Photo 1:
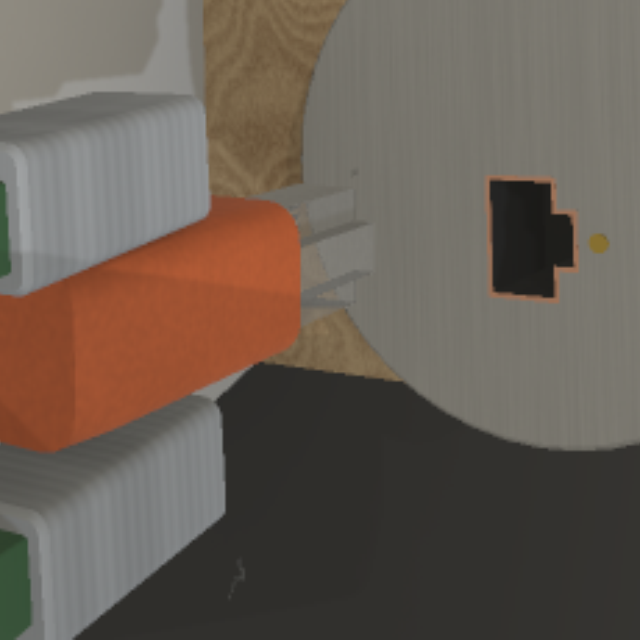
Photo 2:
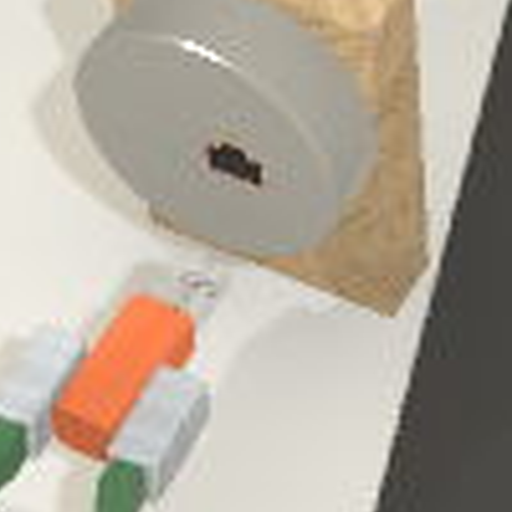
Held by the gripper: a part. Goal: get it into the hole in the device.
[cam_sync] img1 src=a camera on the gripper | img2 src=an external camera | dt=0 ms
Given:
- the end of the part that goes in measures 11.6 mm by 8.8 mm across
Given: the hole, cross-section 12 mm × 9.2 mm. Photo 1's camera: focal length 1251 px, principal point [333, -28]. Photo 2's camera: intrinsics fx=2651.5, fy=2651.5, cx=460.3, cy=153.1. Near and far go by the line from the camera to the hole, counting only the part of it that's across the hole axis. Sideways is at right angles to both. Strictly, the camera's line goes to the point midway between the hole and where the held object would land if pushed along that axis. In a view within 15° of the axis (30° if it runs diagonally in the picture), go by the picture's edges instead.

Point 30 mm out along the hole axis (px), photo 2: [152, 275]
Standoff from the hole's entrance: 13.4 mm
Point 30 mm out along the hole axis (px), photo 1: [383, 293]
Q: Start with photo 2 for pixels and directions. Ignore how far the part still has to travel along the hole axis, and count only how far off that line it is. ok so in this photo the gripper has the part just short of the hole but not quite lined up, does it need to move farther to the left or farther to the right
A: farther to the left
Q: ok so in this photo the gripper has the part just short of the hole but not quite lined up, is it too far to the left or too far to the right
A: too far to the right
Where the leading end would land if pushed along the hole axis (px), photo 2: [239, 217]
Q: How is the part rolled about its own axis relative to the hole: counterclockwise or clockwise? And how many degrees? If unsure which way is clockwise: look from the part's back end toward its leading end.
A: 2° clockwise
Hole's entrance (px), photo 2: [234, 165]
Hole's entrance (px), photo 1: [521, 237]
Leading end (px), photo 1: [328, 241]
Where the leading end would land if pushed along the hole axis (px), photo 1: [391, 222]
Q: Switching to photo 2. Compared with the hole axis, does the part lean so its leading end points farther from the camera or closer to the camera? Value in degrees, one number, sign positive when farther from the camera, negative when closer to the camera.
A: 1
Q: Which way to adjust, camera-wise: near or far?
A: Near.
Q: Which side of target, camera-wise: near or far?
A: Far.
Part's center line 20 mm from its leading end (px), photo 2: [151, 340]
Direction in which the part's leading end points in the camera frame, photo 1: [0.52, 0.00, 0.85]
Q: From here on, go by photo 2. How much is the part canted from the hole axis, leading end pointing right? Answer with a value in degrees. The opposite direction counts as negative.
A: -1
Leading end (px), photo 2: [203, 265]
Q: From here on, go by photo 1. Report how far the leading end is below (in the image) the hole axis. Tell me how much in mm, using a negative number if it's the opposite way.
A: -6.1
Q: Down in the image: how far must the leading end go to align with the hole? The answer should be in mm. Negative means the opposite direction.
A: 6.1
